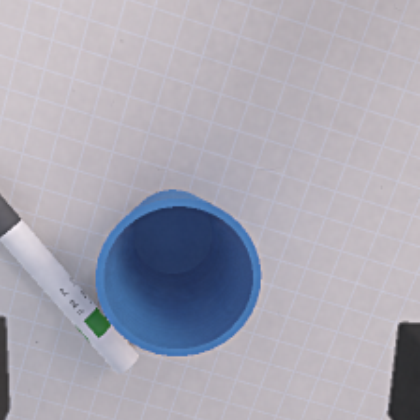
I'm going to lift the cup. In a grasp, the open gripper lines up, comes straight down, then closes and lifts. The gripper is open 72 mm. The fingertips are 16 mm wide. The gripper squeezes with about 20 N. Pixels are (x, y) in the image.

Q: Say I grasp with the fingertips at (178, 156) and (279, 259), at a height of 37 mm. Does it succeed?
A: No
